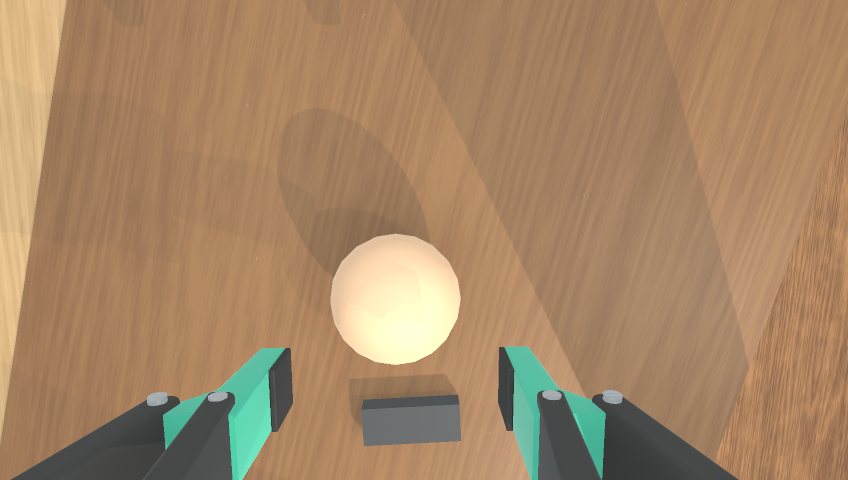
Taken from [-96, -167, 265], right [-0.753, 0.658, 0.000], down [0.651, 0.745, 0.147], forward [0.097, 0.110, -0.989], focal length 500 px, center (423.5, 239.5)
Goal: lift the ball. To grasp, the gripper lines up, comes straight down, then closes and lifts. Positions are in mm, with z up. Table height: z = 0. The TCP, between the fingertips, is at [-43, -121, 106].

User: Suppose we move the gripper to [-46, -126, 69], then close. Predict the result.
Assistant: The fingers miss it, and close on air.

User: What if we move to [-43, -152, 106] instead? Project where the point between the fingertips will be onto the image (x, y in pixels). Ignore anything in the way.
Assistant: [332, 307]

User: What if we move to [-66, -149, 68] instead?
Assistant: [396, 250]
